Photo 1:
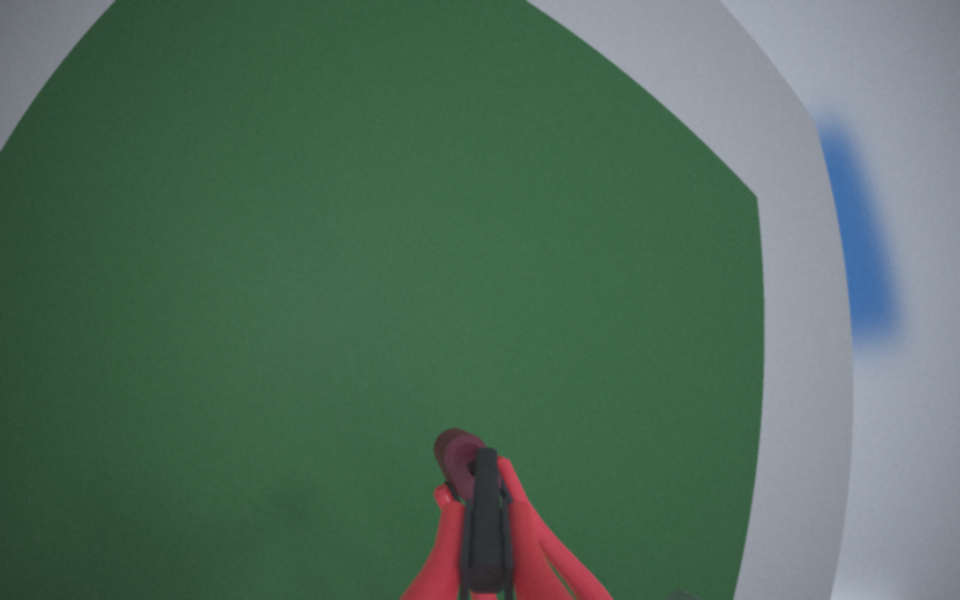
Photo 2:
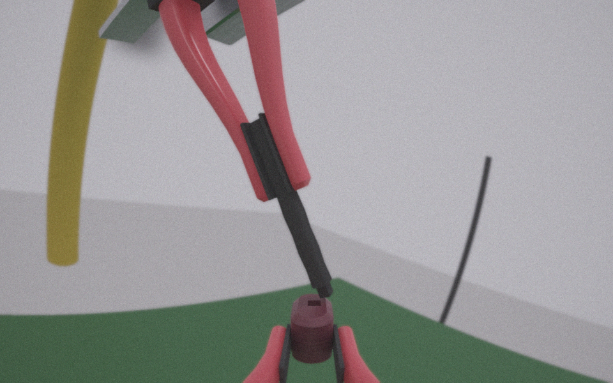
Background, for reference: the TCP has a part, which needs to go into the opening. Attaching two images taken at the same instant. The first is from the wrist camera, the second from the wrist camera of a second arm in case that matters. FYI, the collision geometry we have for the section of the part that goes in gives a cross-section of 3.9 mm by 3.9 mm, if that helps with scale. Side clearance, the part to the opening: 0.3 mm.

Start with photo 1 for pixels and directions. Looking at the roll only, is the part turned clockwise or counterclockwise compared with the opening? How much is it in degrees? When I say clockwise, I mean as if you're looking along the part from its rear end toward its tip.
clockwise, 23°

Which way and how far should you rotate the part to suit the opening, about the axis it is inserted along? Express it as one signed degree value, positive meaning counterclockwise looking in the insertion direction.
+23°

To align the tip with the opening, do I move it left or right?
left

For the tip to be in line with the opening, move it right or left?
left

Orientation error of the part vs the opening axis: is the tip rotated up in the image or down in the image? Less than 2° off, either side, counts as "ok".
up

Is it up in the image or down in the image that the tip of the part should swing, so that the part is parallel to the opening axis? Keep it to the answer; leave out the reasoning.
down

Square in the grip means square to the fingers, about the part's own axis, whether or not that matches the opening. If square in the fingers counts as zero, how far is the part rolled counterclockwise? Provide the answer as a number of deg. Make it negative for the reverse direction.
0

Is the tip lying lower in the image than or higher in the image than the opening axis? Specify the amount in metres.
higher, 0.005 m

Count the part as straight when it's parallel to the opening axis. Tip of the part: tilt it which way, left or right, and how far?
19° to the left

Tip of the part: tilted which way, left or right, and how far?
19° to the right
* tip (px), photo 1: (486, 453)
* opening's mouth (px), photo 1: (475, 467)
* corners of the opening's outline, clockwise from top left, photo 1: (465, 464), (478, 457), (484, 470), (471, 477)
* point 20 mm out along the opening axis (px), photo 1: (498, 482)
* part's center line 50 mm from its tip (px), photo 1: (486, 537)
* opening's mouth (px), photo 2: (314, 302)
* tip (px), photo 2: (327, 294)
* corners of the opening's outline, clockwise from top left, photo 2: (307, 300), (320, 300), (320, 305), (307, 305)
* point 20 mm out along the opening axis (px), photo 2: (314, 247)
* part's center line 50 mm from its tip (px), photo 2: (274, 161)
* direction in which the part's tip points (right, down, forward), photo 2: [0.36, 0.93, 0.06]
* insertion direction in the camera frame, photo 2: [0.00, 1.00, 0.06]
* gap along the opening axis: 0.002 m
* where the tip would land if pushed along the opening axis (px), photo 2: (326, 299)
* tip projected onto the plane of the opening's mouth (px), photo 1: (484, 452)

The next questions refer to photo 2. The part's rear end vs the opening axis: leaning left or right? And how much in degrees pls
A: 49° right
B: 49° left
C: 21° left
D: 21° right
C

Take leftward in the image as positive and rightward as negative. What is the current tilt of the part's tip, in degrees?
-21°
